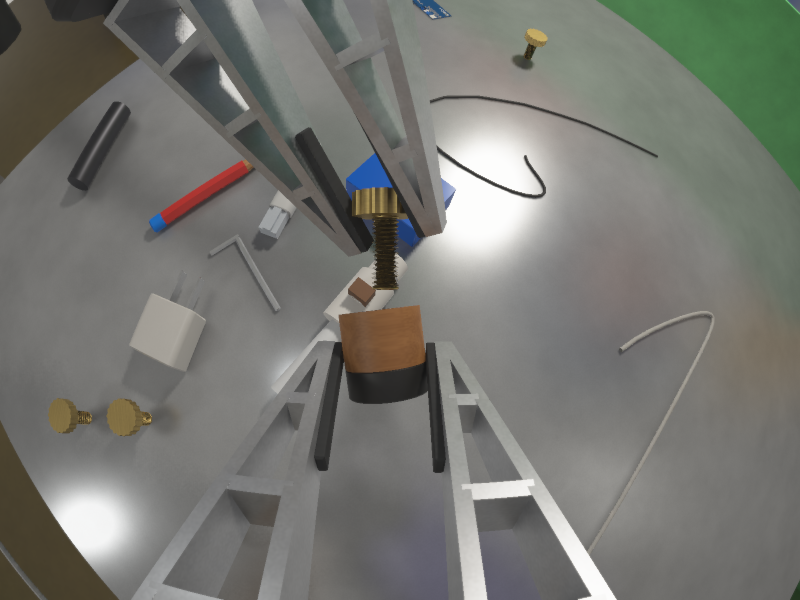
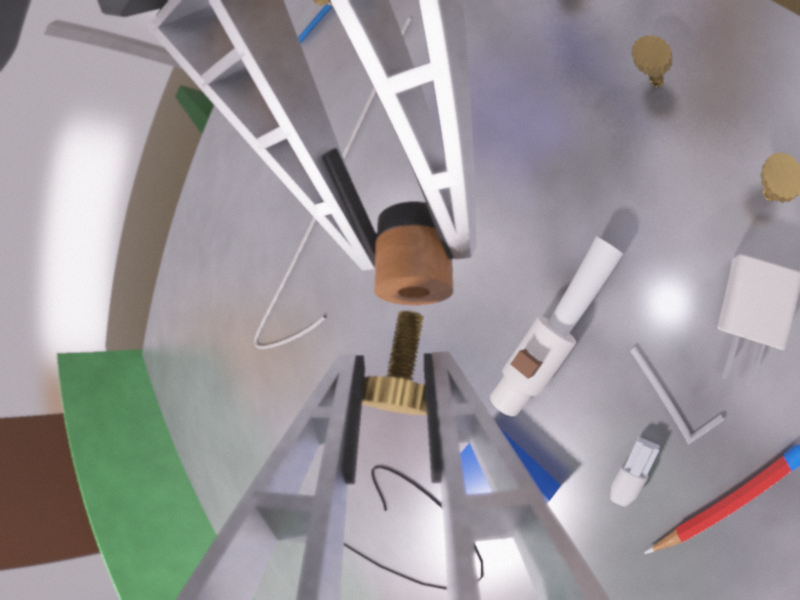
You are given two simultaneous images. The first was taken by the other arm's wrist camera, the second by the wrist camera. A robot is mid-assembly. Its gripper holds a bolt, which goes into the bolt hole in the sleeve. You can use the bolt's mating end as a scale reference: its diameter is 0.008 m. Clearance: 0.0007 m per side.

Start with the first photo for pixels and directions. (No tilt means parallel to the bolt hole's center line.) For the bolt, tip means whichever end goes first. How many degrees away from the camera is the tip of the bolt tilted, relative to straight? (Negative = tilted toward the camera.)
7°
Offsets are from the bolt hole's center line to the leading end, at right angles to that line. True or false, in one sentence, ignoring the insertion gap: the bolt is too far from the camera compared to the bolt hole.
True, it is too far from the camera.
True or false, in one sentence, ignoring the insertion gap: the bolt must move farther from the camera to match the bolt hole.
False, it must not move farther from the camera.
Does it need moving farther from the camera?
No.
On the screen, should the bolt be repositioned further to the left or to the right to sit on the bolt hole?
It should be repositioned further to the left.
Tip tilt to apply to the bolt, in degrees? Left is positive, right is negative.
-6°
